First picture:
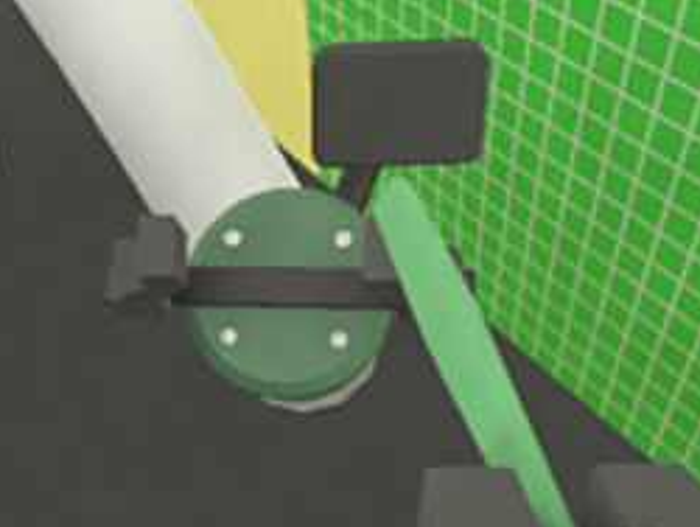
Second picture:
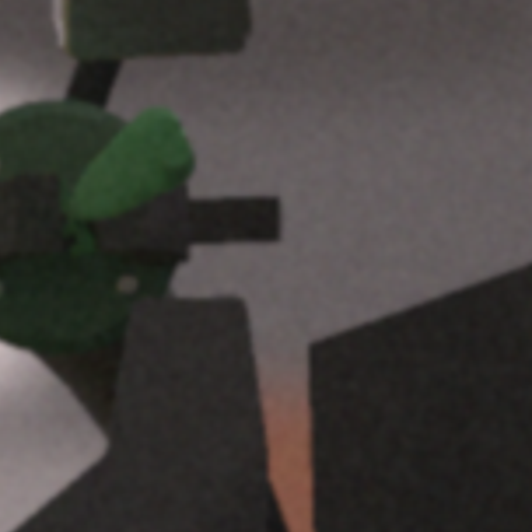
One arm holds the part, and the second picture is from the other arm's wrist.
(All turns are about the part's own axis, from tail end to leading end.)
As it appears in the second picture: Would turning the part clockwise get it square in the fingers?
Yes
